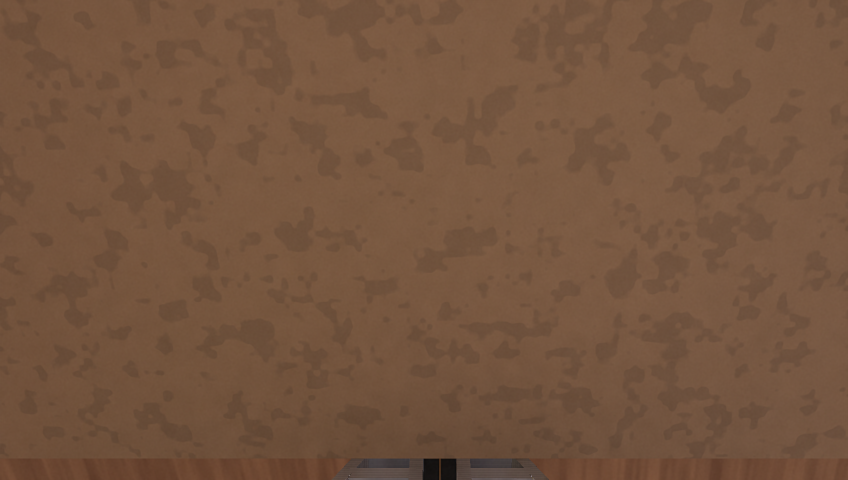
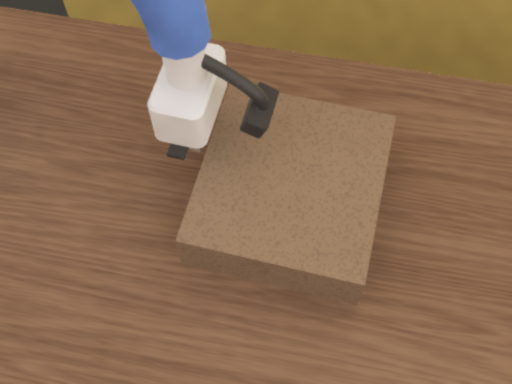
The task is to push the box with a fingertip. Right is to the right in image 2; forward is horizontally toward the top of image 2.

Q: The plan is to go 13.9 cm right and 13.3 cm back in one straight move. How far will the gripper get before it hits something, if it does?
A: About 0.9 cm
